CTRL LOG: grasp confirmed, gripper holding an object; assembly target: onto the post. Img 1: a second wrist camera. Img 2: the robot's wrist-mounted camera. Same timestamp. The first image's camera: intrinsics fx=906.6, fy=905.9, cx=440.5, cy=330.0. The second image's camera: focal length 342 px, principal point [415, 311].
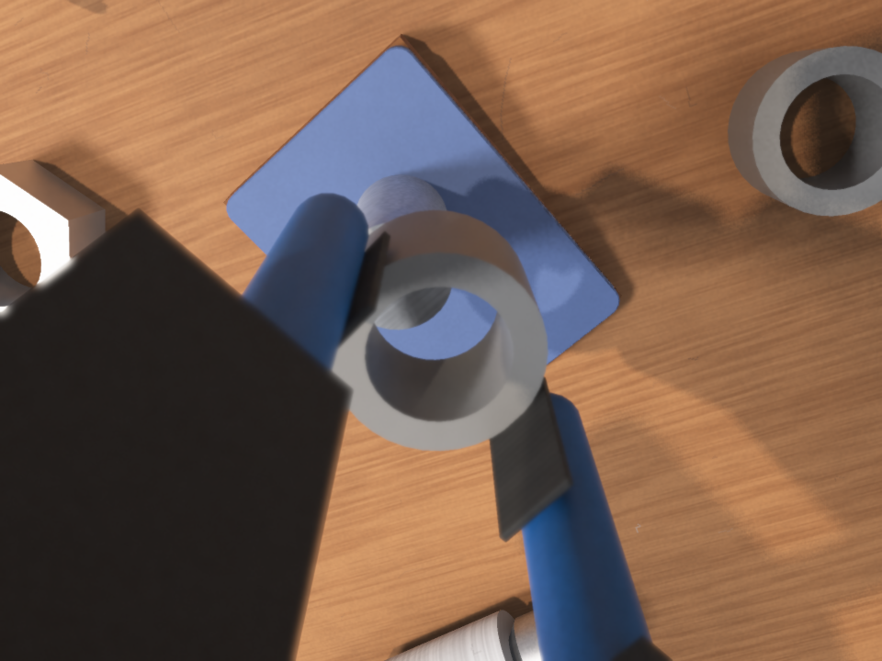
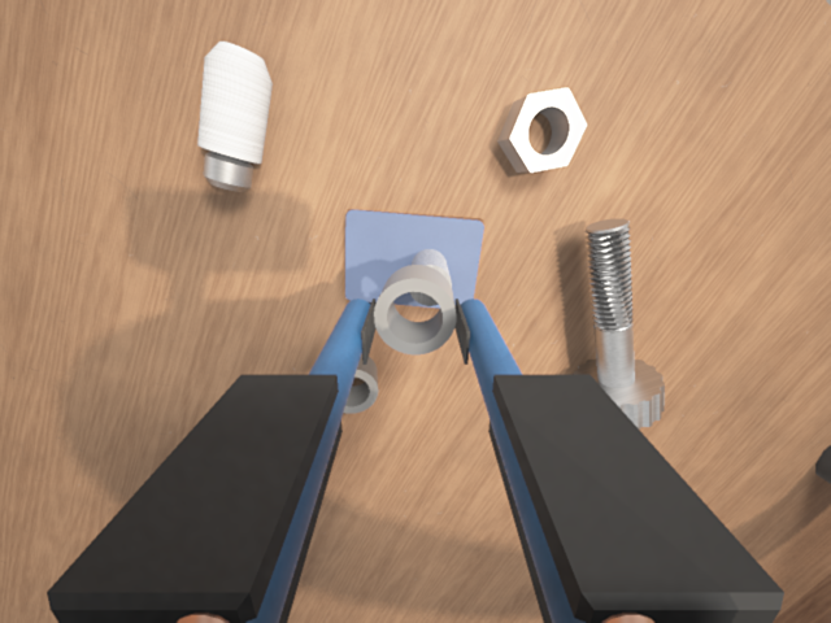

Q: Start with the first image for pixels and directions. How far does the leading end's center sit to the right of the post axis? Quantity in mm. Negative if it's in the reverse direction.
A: 6.2
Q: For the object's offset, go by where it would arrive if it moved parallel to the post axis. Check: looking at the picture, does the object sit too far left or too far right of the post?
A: Too far right
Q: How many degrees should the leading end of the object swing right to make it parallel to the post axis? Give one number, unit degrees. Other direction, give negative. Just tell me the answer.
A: 1
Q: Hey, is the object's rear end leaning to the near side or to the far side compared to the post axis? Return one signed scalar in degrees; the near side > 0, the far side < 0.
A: -1
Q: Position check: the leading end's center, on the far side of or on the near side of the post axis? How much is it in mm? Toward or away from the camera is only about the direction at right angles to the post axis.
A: far side, 1.0 mm
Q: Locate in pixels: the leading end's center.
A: [434, 301]
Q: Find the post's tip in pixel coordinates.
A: [396, 277]
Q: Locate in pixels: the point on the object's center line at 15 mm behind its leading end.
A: [437, 340]
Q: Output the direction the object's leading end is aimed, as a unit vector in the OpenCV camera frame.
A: [-0.04, -0.39, 0.92]
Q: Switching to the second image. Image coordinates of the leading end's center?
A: [417, 299]
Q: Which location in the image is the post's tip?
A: [430, 286]
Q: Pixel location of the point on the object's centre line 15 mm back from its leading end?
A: [415, 312]
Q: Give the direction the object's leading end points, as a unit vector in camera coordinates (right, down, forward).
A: [0.05, -0.36, 0.93]
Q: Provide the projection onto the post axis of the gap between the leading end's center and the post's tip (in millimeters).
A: 8.0 mm
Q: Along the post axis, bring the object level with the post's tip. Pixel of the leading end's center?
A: [417, 293]
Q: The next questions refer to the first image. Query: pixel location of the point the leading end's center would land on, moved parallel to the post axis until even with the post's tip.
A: [433, 284]
